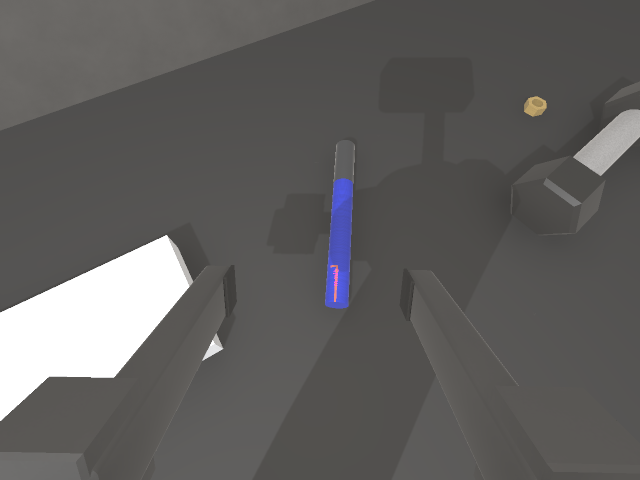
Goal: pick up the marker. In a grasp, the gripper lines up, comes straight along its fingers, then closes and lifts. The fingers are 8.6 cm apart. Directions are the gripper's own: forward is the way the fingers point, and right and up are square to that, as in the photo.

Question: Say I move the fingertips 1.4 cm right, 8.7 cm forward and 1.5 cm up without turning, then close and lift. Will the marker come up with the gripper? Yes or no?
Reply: Yes

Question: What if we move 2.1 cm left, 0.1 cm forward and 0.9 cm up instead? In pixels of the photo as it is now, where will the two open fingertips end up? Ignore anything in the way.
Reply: [193, 266] and [360, 269]

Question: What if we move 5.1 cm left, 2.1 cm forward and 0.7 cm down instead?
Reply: [157, 277] and [304, 280]

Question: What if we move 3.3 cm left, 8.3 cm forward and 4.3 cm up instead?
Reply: [214, 176] and [335, 178]

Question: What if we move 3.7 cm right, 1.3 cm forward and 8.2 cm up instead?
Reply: [309, 117] and [490, 121]

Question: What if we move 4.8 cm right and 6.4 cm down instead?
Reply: [324, 384] and [471, 387]

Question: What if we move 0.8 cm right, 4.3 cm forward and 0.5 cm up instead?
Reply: [264, 246] and [399, 249]

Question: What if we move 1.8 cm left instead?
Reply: [202, 282] and [367, 286]
